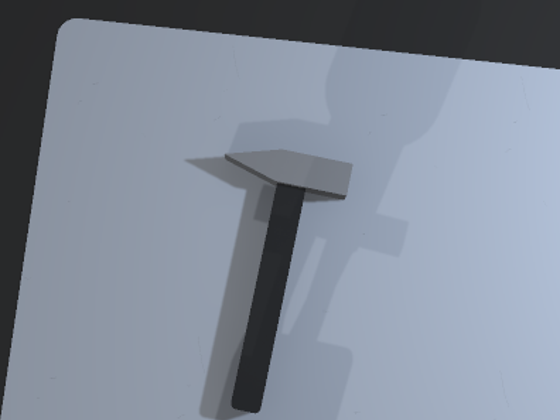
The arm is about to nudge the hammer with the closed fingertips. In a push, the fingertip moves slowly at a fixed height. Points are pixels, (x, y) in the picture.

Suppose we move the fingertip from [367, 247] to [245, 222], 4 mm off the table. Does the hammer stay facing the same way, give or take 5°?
No
